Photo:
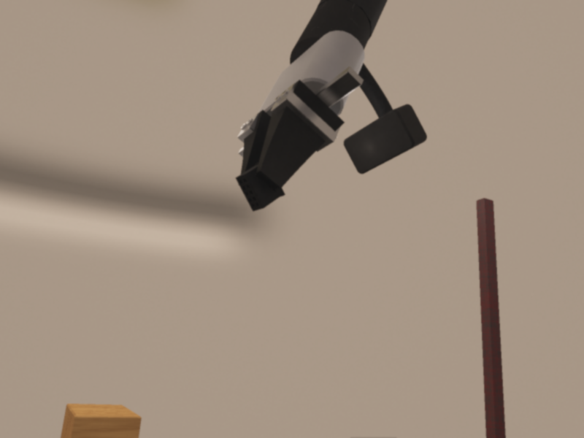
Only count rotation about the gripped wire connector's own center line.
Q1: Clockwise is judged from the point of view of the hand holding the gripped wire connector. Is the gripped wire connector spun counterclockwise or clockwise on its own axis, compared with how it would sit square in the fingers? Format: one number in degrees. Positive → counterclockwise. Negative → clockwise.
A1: 8
